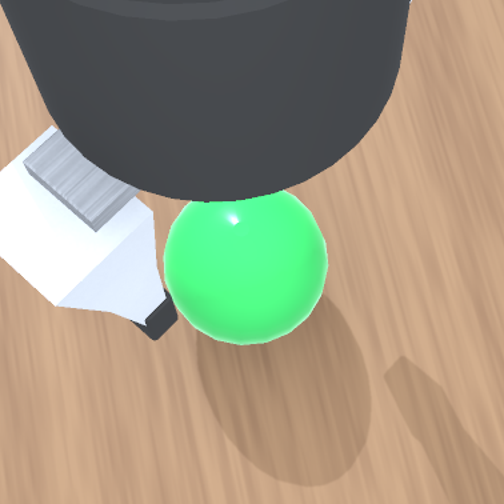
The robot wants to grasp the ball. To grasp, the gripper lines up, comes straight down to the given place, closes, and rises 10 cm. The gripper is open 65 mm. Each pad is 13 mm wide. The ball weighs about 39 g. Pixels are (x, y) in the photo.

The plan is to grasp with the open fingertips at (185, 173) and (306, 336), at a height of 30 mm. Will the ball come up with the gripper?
Yes.
